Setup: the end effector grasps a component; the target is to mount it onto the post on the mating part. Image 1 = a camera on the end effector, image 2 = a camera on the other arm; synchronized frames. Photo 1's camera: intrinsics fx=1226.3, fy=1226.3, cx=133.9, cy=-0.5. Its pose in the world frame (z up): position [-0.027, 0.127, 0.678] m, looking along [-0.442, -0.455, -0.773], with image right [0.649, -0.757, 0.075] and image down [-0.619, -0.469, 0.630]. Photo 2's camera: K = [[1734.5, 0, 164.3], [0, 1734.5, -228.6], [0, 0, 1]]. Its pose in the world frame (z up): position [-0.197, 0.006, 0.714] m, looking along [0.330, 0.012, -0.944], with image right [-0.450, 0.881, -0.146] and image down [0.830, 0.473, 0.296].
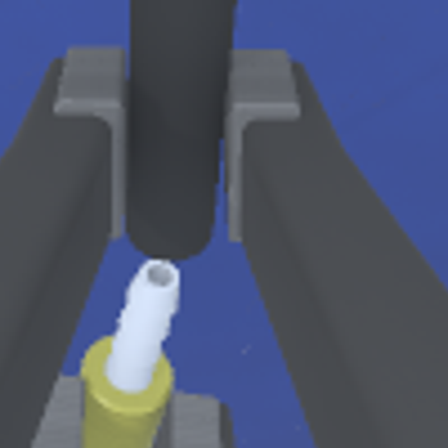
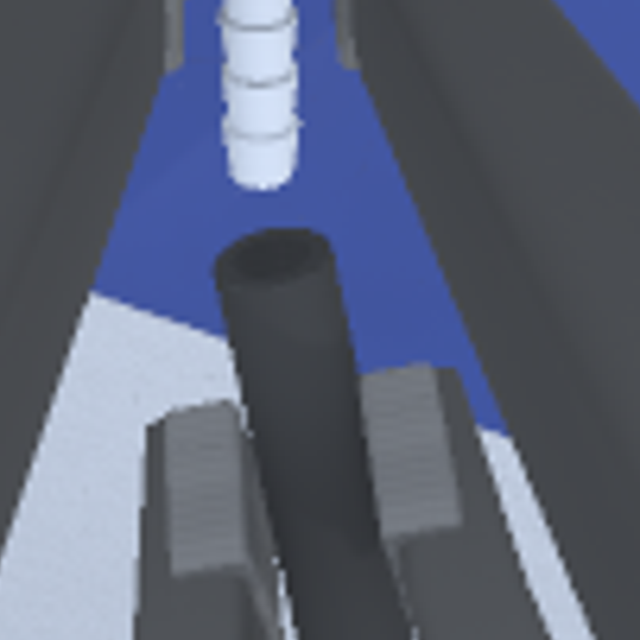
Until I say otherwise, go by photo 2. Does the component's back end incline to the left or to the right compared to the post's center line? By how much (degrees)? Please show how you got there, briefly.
Leading end at [271, 256]
30 mm back along its center line: [333, 536]
If it were straight, that would be at [278, 523]
The difference has a component of 54.0 px to the right
At about 10.37 px/mm, that's 54.0 / 10.37 = 5.2 mm
Its back end leans asin(5.2 / 30) = 10° that way, so its leading end points to the left
=> right, 10°
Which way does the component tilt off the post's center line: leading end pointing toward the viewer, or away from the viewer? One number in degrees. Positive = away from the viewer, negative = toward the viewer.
4
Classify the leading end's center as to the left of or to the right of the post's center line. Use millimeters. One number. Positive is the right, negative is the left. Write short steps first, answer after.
Leading end at [271, 256], post at [262, 172]
Gap along the axis ≈ 9.0 mm
Pushed straight on, it lands at [269, 169]
Its miss has a component of 7.4 px to the right
Scale that way ≈ 11.07 px/mm
Offset = 7.4 / 11.07 = 0.7 mm
=> 0.7
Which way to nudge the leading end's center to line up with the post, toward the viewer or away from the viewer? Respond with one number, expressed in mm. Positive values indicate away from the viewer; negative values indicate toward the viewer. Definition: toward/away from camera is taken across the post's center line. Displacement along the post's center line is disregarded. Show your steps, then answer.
Photo 2: leading end at [271, 256], post at [262, 172]
Photo 1: leading end at [169, 226], post at [159, 275]
Let g be the gap along the axis, d the offset away from photo 2's camera, and s the offset to the right in photo 2
s ≈ 0.7 mm
In photo 2 it looks 7.5 mm out along the axis: 0.86 g - 0.51 d = 7.5
In photo 1 it looks 6.2 mm out along the axis: 0.66 g + 0.73 d - 0.18 s = 6.2
Solving: g = 9.0 mm, d = 0.5 mm
=> -0.5
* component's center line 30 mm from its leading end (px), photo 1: [179, 60]
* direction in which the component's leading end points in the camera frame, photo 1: [-0.02, 0.74, 0.67]
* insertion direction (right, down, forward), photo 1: [-0.19, 0.78, 0.60]
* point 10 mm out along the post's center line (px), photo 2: [264, 268]
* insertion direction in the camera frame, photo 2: [-0.04, -0.95, -0.30]
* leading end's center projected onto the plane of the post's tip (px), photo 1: [155, 272]
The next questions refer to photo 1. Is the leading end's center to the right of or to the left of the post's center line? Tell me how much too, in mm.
left, 0.8 mm
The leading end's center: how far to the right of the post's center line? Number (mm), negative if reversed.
-0.8
